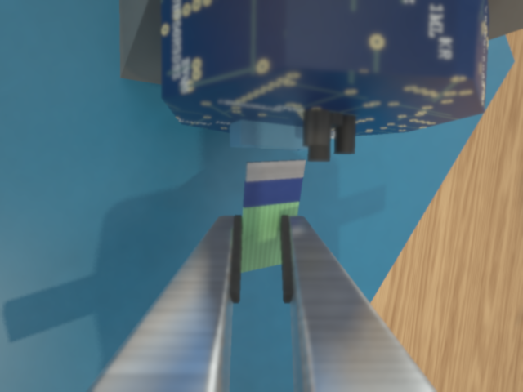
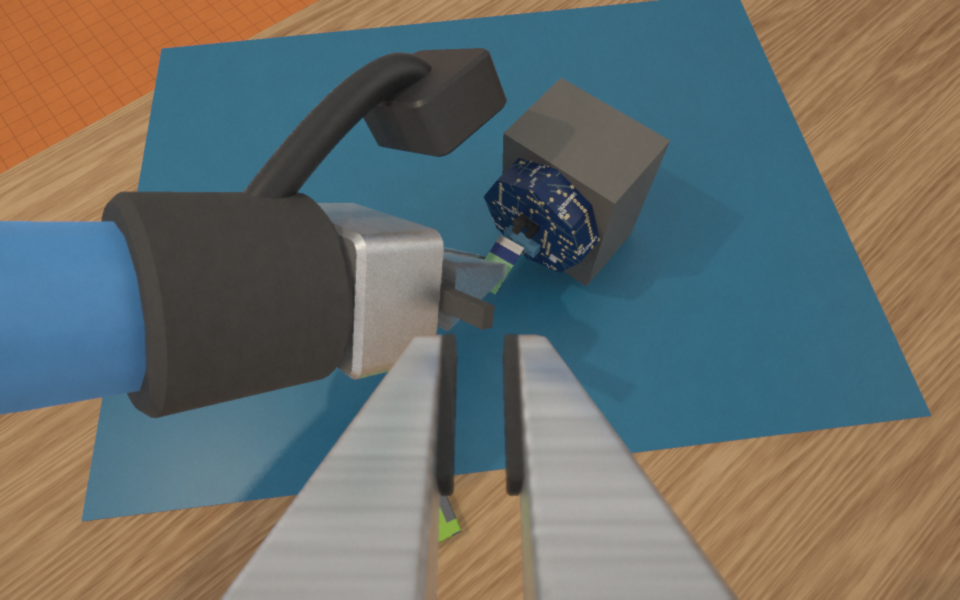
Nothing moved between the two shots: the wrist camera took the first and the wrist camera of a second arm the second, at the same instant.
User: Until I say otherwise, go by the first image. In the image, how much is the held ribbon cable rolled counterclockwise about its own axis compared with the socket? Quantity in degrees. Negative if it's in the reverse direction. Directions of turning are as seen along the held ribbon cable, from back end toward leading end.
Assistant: 2

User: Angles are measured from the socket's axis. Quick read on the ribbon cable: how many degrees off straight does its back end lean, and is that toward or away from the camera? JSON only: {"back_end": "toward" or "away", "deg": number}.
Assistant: {"back_end": "away", "deg": 18}

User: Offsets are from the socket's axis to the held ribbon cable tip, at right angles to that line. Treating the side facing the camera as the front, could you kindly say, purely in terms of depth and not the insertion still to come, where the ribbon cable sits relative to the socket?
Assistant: In front of it

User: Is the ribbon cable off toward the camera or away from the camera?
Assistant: toward the camera

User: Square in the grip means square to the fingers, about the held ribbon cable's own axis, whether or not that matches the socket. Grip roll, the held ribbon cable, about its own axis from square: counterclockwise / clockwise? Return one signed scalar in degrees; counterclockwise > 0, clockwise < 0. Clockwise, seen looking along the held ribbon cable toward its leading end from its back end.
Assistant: -26

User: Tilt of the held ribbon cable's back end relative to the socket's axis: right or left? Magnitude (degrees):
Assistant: left, 5 degrees
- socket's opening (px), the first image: [273, 148]
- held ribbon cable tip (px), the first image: [277, 161]
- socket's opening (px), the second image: [518, 244]
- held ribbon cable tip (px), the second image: [512, 241]
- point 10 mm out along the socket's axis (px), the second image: [506, 258]
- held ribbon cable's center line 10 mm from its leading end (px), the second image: [501, 258]
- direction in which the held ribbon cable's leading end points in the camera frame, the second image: [0.53, -0.84, 0.04]
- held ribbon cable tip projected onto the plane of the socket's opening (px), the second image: [516, 237]
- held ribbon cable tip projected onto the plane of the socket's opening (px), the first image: [277, 145]
